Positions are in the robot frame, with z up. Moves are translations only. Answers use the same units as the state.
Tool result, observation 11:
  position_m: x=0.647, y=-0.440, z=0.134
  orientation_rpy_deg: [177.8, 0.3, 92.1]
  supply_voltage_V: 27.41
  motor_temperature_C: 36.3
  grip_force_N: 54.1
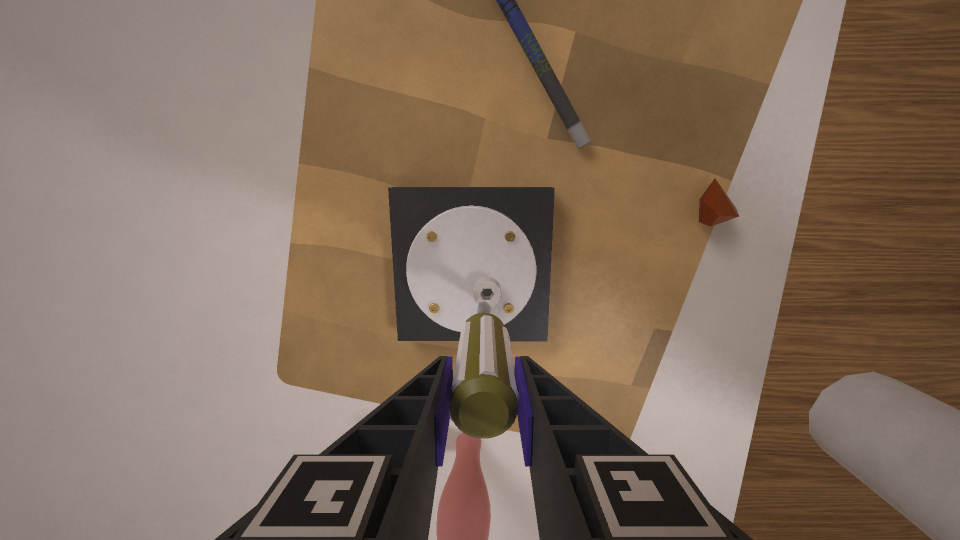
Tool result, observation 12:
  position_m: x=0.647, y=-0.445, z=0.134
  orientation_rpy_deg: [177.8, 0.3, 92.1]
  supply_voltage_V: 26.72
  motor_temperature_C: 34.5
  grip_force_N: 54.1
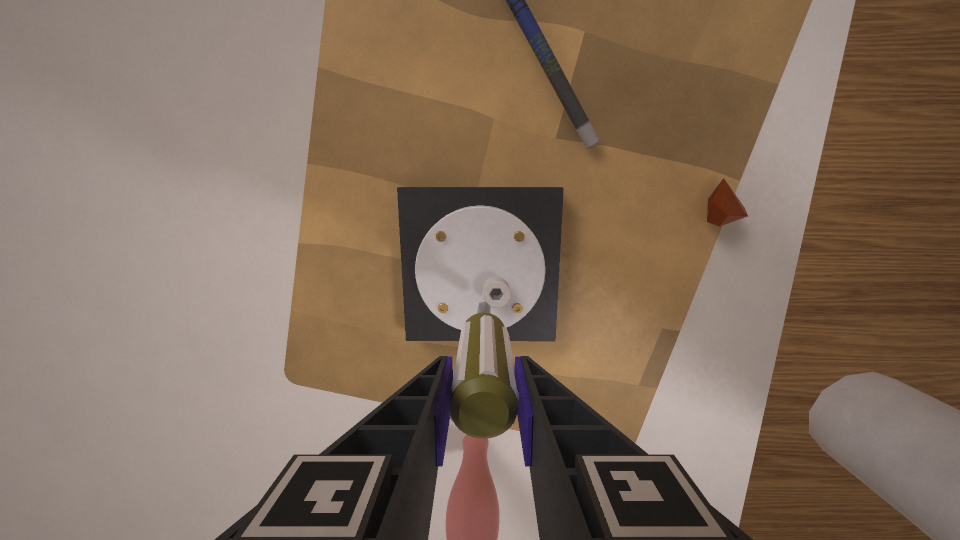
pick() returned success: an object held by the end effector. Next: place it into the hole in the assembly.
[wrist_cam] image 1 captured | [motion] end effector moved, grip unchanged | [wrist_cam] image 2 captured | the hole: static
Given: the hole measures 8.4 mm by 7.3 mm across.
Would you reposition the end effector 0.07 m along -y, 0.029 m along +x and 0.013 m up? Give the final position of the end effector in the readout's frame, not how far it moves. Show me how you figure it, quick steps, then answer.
Now at x=0.647, y=-0.445, z=0.134
Move by x=0.029, y=-0.070, z=0.013
x: 0.647 + 0.029 = 0.676
y: -0.445 - 0.070 = -0.515
z: 0.134 + 0.013 = 0.147
Answer: x=0.676, y=-0.515, z=0.147
